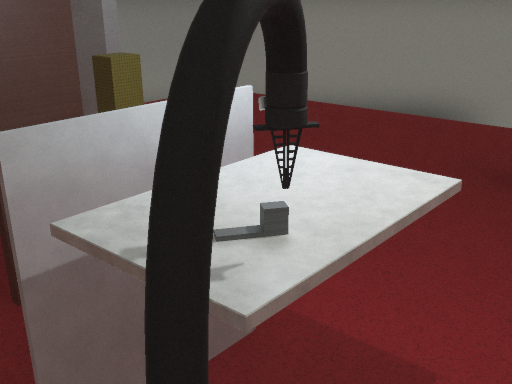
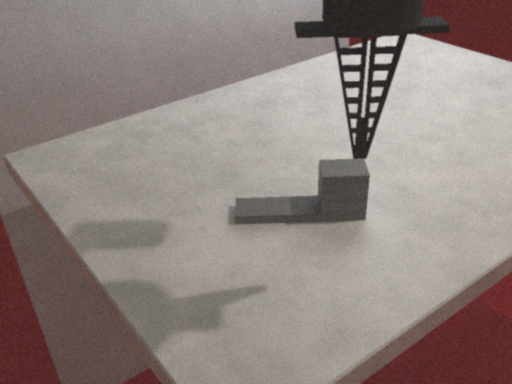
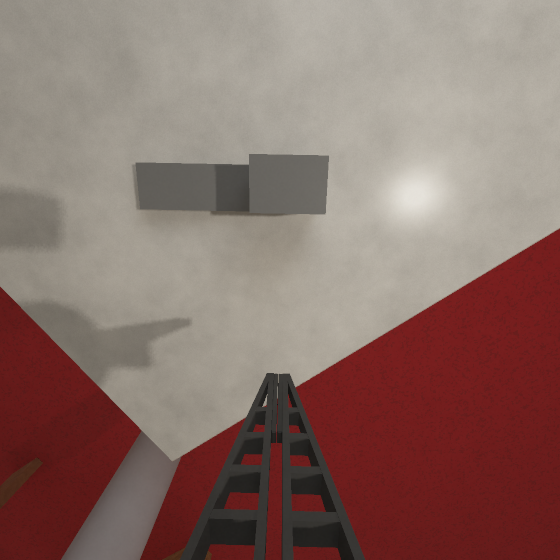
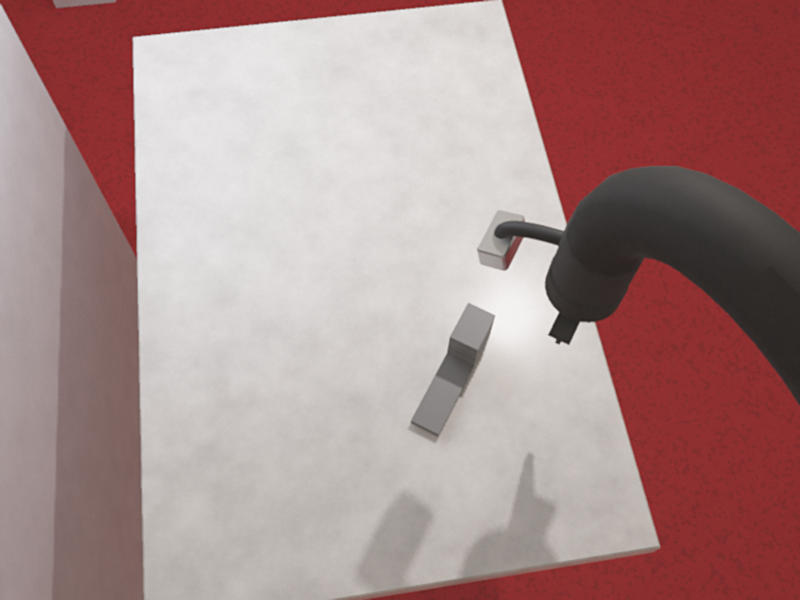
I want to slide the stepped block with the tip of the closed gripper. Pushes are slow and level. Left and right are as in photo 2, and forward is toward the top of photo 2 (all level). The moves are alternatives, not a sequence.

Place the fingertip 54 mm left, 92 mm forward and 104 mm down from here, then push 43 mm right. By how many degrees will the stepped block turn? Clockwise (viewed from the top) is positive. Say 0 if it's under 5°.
0

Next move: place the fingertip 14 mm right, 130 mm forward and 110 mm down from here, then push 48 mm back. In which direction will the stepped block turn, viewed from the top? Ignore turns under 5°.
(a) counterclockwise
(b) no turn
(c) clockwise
c

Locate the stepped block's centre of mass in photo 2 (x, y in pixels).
(325, 195)
